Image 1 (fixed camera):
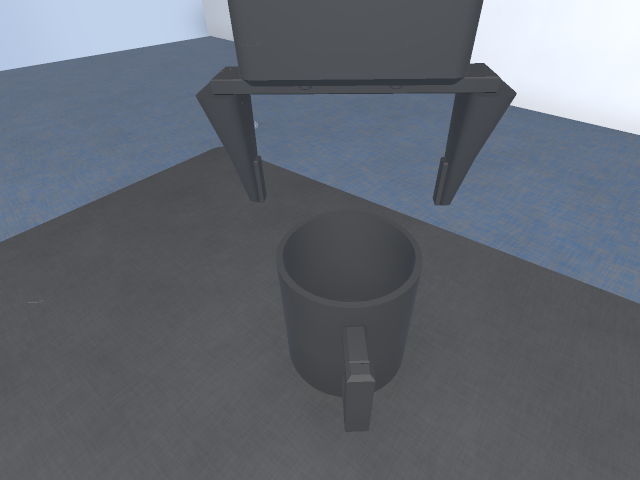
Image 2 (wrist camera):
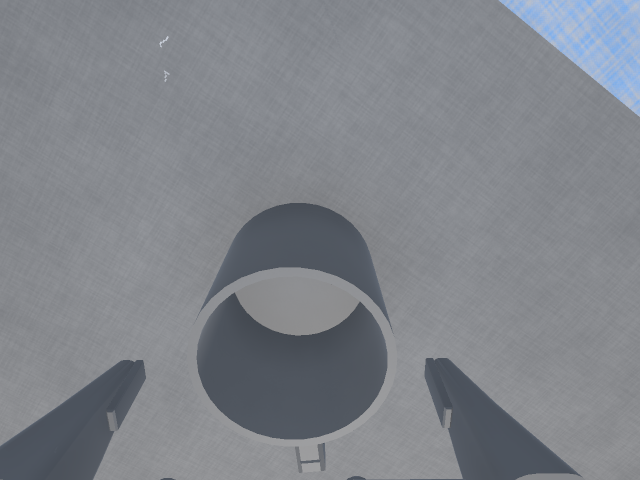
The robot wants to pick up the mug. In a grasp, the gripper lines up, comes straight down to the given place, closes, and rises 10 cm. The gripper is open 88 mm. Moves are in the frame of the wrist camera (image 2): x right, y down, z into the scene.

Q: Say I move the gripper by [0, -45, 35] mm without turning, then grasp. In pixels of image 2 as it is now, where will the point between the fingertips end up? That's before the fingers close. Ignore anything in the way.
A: [292, 226]

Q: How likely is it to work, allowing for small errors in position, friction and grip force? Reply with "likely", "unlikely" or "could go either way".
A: unlikely
